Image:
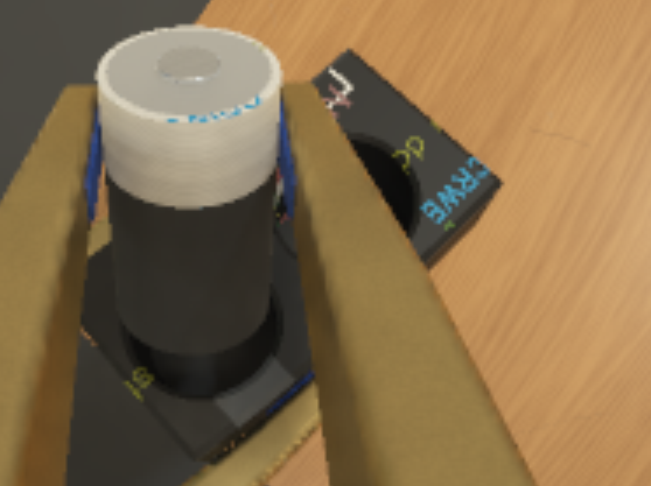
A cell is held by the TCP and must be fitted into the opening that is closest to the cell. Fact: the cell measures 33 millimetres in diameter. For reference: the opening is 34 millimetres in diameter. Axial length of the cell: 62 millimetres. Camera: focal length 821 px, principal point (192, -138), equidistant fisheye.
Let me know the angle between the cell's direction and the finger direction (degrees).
90.0 deg

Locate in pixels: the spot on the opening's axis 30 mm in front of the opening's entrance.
(184, 298)

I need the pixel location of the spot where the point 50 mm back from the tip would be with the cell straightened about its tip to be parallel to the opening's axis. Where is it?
(157, 242)

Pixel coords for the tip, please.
(193, 299)

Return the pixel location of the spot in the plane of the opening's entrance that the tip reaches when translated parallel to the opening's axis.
(197, 306)

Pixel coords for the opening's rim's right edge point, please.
(277, 320)

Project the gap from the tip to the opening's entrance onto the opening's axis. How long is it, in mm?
Can't tell exactly when looking along the axis: about 0 to 12 mm. A look from the side would settle it.

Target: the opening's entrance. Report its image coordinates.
(201, 323)

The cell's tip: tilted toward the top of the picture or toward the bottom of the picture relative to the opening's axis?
Down

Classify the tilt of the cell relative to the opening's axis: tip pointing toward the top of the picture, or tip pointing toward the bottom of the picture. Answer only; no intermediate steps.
Down

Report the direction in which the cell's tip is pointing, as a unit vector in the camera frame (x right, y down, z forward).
[0.01, 0.96, 0.29]

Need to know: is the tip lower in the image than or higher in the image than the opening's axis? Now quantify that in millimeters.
Higher, 4.0 mm

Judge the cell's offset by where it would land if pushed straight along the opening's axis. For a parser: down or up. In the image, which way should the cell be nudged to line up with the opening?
down

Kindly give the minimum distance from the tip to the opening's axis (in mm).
4.1 mm
